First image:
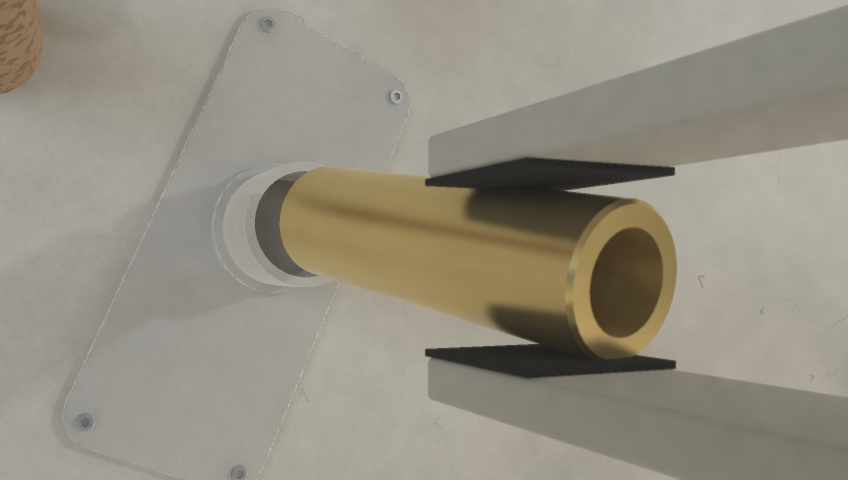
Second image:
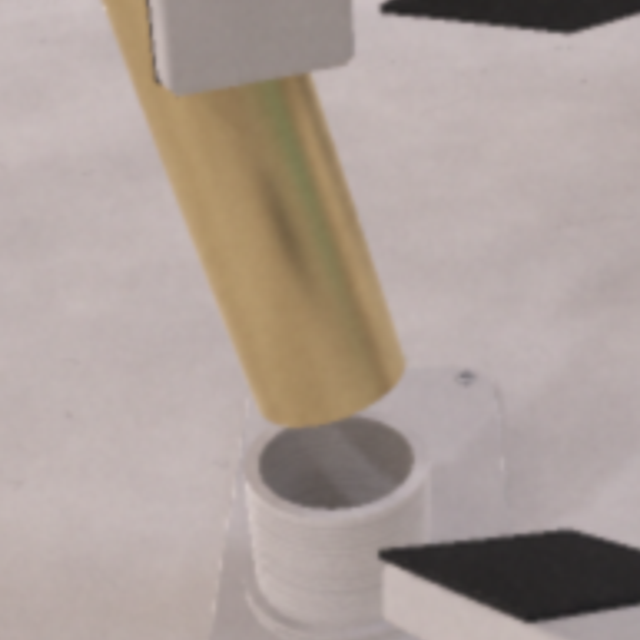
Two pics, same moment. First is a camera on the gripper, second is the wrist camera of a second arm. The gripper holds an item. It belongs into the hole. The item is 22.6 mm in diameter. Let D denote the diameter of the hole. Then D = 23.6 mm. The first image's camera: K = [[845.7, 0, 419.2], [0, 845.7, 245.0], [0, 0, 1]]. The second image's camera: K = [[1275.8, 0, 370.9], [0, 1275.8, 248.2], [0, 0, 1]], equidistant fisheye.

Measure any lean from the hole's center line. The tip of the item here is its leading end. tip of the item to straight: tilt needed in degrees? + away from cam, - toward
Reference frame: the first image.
+11°

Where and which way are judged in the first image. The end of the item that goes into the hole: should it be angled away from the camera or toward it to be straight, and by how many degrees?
Away from the camera, 11°

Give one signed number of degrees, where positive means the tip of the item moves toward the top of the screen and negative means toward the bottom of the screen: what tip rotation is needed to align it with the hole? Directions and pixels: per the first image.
-10

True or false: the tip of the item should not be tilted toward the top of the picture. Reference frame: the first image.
True

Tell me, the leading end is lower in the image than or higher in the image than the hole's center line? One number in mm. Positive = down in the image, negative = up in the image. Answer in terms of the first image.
0.0

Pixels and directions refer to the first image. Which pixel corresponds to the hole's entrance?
(307, 224)

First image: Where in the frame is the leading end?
(328, 220)

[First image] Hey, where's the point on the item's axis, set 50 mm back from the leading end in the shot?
(490, 254)

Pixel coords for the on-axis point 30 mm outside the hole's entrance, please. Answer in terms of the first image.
(356, 217)

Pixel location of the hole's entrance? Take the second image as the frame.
(335, 460)

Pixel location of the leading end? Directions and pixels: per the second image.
(330, 381)

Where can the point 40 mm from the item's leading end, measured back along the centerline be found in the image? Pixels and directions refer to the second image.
(240, 129)

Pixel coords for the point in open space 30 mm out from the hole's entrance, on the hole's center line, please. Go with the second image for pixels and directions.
(324, 287)

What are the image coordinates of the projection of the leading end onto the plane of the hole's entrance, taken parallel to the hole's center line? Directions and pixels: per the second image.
(336, 460)

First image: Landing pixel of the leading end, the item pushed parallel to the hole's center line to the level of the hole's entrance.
(307, 224)
